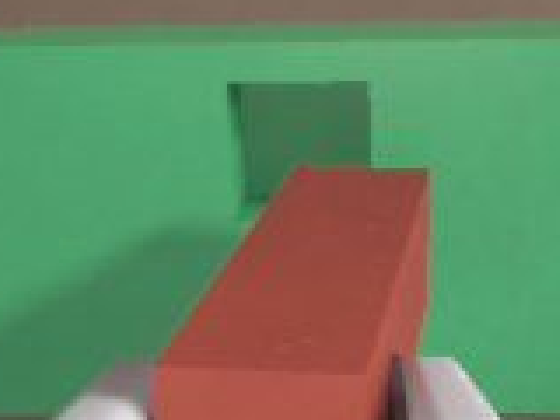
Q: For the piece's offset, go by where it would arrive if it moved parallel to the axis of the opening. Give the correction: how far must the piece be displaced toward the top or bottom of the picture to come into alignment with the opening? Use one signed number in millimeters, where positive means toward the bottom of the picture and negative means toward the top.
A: -10.4 mm
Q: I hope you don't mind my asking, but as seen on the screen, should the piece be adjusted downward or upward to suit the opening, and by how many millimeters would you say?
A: Upward, 10.4 mm
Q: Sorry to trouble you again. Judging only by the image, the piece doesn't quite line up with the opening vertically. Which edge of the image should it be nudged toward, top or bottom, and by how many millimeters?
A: Top, 10.4 mm
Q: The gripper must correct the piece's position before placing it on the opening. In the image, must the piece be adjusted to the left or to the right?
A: To the left
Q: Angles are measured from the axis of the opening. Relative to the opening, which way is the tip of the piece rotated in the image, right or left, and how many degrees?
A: Right, 5 degrees
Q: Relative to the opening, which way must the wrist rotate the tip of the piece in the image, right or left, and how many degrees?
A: Left, 5 degrees
